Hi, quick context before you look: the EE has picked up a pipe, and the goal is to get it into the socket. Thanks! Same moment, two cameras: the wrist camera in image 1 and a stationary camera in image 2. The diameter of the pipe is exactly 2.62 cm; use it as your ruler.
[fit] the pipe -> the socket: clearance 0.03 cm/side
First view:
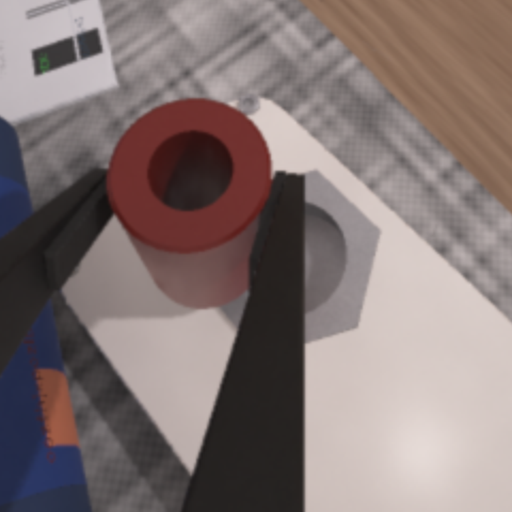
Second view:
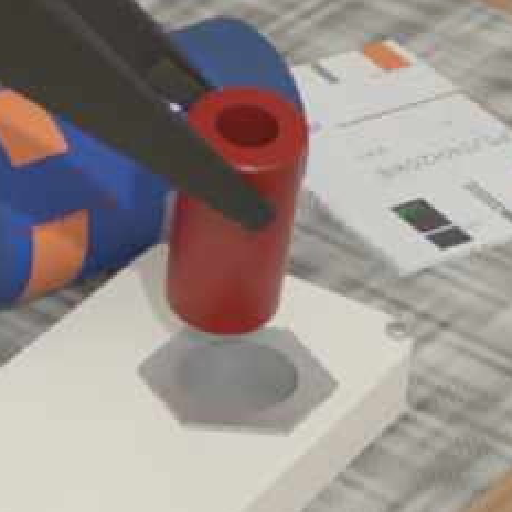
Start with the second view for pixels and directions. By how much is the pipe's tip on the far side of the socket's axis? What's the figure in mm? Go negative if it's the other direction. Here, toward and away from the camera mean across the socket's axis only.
16.5
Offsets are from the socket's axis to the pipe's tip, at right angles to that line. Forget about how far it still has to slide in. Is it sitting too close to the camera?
No
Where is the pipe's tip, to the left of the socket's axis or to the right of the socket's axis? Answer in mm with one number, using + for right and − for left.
-4.9
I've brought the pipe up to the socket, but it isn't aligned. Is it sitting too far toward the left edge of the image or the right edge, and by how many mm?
The left edge, 4.9 mm
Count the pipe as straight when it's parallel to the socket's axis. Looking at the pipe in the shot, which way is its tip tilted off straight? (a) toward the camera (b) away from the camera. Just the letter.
b
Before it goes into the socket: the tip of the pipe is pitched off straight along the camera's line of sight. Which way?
Away from the lens
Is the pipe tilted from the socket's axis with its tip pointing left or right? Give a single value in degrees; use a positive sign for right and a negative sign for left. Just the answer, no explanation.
-3
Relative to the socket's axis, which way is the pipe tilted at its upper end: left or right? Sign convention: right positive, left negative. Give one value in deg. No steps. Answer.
3
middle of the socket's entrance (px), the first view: [290, 256]
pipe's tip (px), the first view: [207, 247]
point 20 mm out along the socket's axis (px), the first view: [275, 233]
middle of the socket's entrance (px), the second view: [237, 374]
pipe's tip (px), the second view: [222, 292]
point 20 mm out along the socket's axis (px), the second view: [243, 300]
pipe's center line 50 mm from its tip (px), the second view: [246, 131]
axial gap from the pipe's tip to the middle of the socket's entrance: 10.3 mm
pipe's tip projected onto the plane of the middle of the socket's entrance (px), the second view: [219, 330]
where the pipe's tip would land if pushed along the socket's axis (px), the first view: [218, 258]
